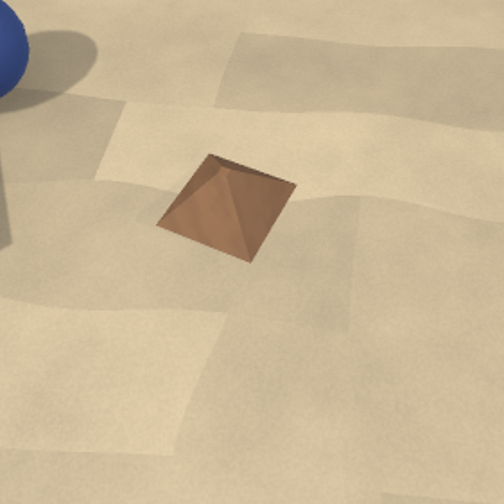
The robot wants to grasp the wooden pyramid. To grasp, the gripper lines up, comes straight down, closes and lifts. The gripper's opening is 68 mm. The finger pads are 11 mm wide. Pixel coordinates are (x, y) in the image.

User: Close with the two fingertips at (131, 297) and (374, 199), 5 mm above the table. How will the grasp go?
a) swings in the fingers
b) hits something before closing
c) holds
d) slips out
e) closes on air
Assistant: e
